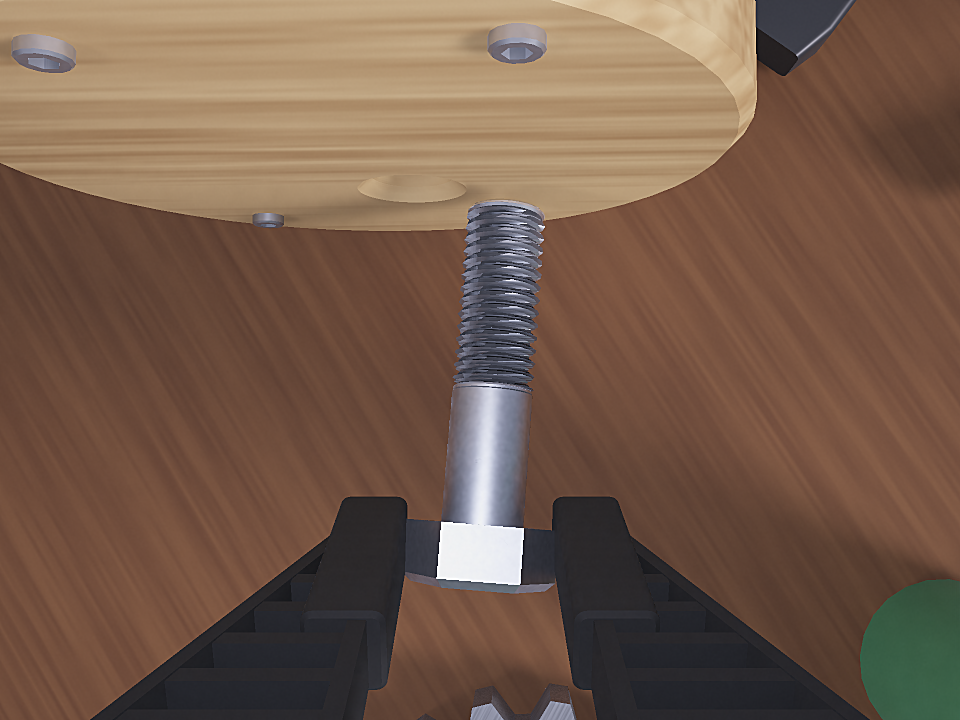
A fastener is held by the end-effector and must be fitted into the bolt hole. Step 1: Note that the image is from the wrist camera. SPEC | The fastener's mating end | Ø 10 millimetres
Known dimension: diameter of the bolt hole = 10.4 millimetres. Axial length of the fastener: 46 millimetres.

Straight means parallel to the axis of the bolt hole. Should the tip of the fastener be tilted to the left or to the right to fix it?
The tip should be tilted to the left.

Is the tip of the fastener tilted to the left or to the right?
The tip is tilted to the right.

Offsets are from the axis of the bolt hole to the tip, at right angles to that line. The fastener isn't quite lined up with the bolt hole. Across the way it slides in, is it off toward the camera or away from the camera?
toward

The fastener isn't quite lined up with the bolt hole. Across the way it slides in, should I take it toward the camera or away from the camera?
away

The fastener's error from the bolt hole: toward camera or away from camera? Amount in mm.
Toward camera, 1.1 mm.

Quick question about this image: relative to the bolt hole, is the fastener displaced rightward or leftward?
It's displaced rightward.

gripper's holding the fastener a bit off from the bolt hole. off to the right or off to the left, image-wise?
to the right

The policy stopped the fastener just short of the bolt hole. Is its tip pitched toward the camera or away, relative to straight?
Its tip is pitched away from the camera.
